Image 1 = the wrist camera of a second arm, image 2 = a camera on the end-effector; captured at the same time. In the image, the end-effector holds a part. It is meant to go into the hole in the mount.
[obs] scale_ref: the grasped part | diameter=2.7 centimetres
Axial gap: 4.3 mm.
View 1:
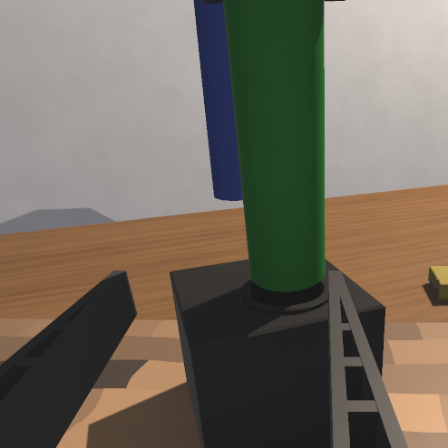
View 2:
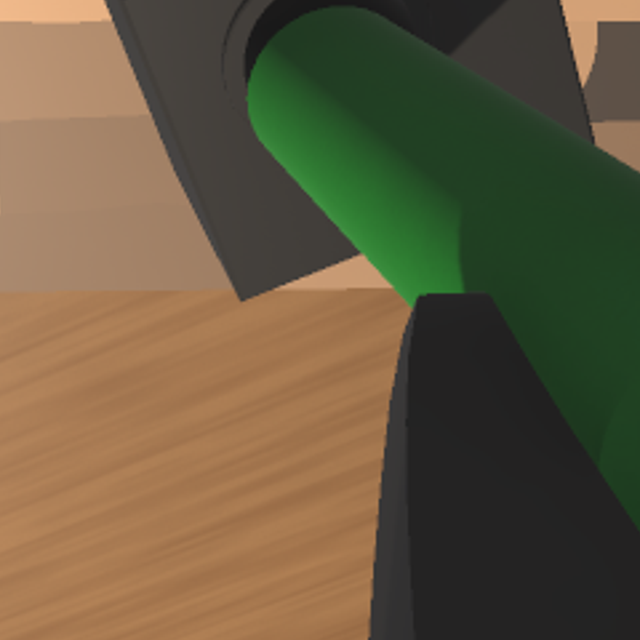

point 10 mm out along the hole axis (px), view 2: (349, 77)
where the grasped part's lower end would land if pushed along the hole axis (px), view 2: (323, 80)
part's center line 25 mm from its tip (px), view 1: (284, 207)
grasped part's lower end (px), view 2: (332, 90)
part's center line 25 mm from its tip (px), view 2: (390, 138)
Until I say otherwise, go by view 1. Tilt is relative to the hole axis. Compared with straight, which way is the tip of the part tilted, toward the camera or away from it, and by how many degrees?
Away from the camera, 6°
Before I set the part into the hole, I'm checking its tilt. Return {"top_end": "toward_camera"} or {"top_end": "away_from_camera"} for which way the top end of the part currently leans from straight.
{"top_end": "toward_camera"}
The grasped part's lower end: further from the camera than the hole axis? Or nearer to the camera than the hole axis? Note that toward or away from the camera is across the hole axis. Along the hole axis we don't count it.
further
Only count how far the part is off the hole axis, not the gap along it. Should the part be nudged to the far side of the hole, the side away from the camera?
No
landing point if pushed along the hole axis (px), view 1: (288, 283)
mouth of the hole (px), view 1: (286, 288)
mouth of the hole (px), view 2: (329, 54)
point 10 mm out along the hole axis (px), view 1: (285, 262)
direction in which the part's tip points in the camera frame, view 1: [0.01, 0.88, 0.48]
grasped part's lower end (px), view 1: (287, 272)
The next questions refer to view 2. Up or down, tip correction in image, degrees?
Up 6°
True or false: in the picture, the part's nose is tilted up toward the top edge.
False
